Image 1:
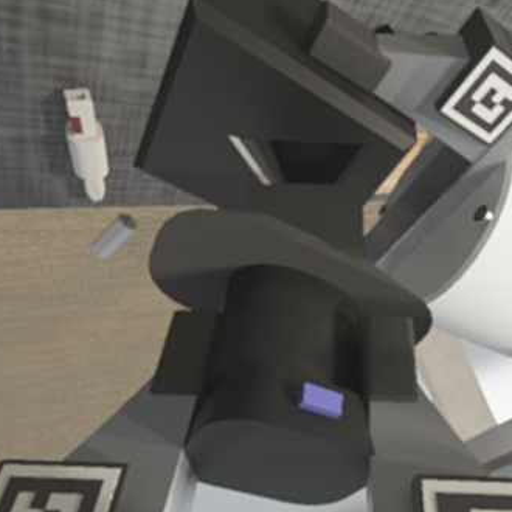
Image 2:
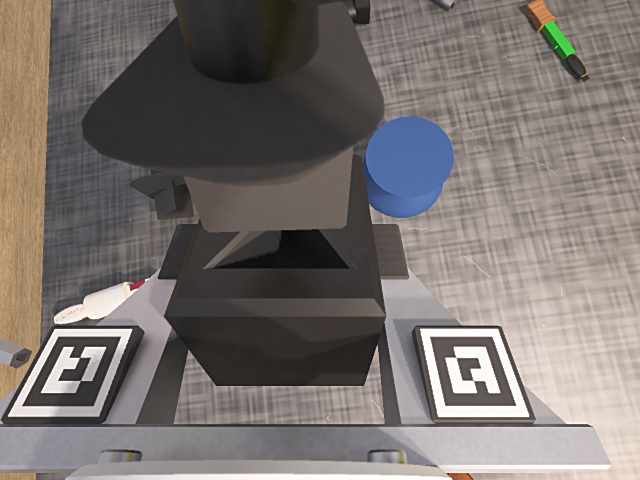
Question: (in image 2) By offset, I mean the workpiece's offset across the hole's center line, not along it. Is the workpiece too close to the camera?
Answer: Yes.

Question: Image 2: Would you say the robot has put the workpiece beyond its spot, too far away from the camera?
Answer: No

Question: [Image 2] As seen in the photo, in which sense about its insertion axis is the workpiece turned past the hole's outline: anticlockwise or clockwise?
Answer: anticlockwise

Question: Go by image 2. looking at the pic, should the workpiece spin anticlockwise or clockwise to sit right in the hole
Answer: clockwise

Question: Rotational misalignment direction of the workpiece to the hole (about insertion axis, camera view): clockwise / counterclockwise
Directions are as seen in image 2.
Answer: counterclockwise
